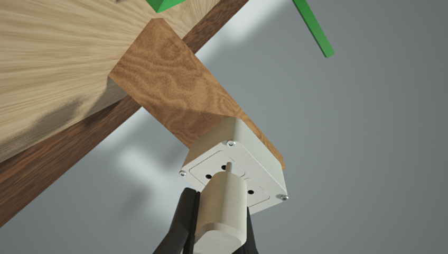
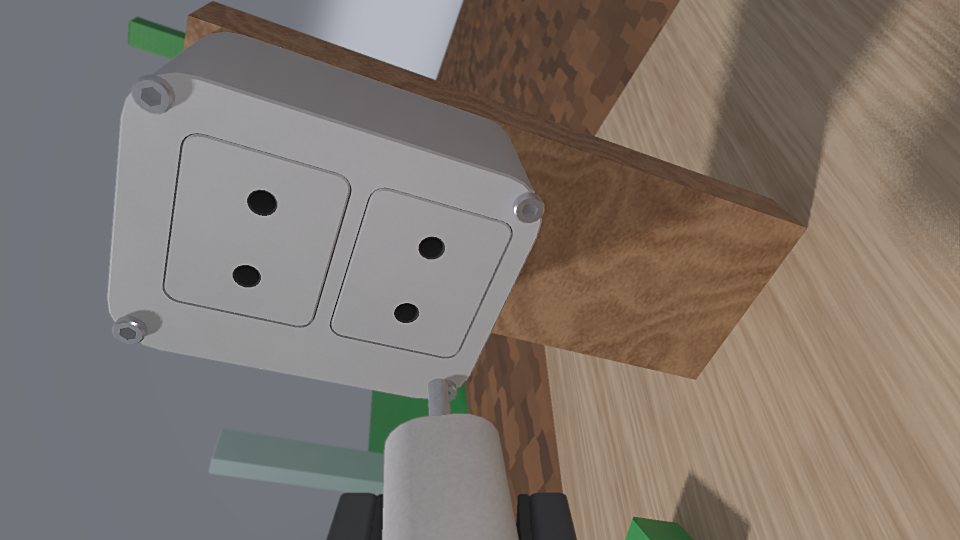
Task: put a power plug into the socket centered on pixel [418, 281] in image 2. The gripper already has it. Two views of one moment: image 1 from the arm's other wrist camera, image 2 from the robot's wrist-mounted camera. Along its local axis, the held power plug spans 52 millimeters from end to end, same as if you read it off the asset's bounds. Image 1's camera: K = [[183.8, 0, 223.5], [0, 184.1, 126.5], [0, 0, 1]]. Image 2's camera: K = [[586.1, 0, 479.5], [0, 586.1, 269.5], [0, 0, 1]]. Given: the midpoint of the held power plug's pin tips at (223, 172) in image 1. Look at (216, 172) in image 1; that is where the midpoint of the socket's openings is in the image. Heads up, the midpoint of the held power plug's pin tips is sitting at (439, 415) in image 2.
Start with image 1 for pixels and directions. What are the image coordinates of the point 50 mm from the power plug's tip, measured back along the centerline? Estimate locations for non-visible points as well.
(211, 246)
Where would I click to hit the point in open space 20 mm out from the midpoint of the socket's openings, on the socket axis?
(212, 190)
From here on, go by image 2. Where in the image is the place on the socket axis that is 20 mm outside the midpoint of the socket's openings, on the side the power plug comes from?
(421, 335)
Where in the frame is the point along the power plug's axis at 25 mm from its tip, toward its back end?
(447, 513)
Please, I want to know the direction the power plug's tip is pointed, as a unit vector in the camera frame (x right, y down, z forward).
[-0.12, -0.54, 0.83]
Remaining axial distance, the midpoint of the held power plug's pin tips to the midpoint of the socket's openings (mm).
20.5 mm
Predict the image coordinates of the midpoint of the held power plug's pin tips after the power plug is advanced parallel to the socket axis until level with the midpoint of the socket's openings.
(434, 355)
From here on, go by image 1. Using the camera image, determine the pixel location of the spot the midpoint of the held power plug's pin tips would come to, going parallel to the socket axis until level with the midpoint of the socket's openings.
(226, 153)
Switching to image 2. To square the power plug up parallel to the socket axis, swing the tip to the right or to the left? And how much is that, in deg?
0 degrees
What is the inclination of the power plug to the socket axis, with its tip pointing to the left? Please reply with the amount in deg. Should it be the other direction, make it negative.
0
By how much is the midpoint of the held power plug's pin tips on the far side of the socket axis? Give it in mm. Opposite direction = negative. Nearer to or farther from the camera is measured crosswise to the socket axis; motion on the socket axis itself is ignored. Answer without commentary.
22.9
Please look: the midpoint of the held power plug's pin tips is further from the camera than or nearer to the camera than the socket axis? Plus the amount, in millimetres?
Further, 22.9 mm
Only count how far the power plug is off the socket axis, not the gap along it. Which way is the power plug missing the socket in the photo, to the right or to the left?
It's missing it to the right.
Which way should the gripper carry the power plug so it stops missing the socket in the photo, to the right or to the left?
It should carry it to the left.
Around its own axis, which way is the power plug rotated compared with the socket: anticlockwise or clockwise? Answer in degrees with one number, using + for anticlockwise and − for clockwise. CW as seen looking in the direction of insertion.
21
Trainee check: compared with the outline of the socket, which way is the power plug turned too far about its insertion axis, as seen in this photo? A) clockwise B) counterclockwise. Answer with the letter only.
B
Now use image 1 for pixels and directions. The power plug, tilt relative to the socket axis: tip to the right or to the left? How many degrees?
0 degrees
